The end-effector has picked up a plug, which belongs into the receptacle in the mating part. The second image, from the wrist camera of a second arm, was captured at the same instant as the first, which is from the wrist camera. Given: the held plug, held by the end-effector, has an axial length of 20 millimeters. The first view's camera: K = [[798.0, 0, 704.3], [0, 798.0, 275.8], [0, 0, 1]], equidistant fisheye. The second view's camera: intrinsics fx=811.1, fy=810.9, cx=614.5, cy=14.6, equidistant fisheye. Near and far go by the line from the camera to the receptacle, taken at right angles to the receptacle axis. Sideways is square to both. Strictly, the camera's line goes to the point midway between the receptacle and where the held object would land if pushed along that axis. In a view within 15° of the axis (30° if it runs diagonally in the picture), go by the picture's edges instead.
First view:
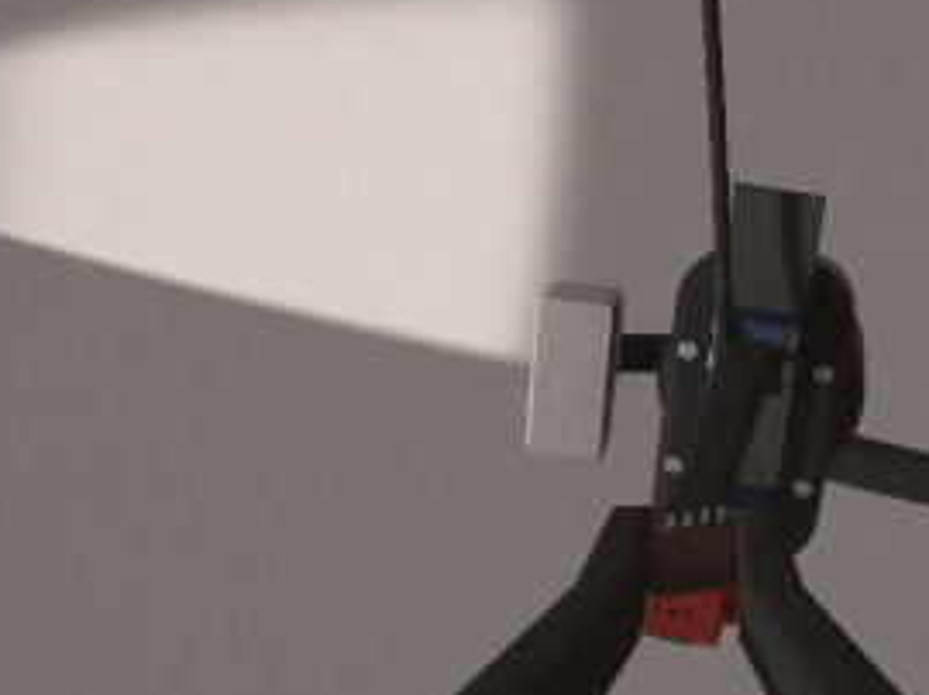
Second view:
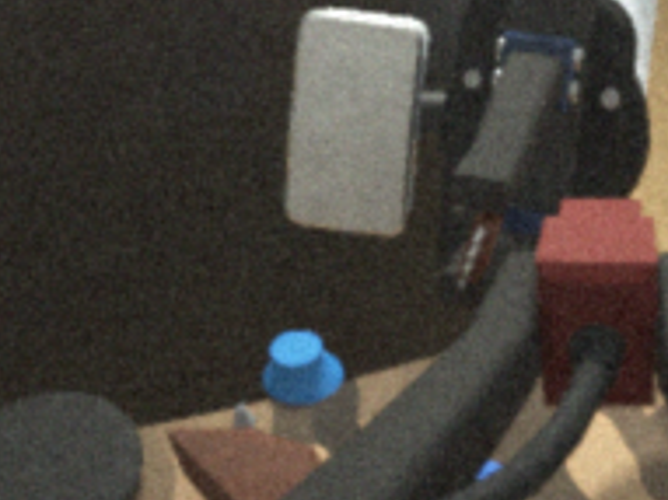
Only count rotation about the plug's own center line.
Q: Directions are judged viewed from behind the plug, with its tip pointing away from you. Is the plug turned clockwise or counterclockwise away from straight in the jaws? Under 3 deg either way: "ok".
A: Counterclockwise
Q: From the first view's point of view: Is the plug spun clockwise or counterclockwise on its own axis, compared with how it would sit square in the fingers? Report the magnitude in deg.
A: Counterclockwise, 12 deg
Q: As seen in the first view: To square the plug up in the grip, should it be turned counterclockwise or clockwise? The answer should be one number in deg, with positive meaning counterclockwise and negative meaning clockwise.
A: -12
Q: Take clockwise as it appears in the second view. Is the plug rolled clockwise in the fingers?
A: Yes
